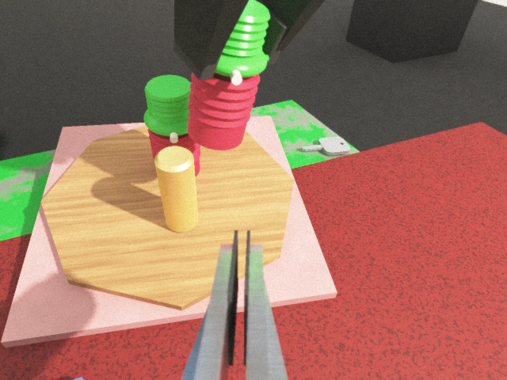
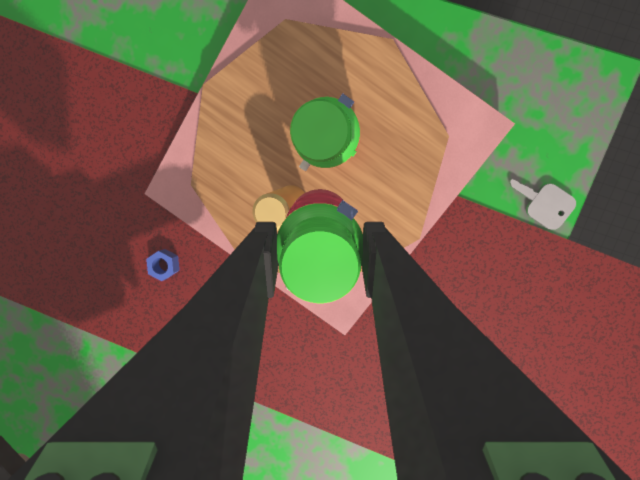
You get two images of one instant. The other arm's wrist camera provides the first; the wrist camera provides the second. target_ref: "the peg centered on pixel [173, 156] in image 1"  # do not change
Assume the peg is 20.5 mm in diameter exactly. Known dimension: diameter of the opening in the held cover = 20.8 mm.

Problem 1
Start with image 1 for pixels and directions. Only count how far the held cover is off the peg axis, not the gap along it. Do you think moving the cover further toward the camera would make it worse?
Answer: No
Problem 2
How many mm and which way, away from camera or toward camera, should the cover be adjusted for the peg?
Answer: 14.3 mm toward the camera.
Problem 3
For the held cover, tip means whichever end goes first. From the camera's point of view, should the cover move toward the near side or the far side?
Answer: Toward the near side.
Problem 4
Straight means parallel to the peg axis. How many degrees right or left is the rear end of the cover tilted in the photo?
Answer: 9° right.
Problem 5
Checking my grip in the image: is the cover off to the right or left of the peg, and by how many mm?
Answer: Right, 23.1 mm
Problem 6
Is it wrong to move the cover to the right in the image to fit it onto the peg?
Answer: Yes
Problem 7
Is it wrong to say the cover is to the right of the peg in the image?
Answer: No
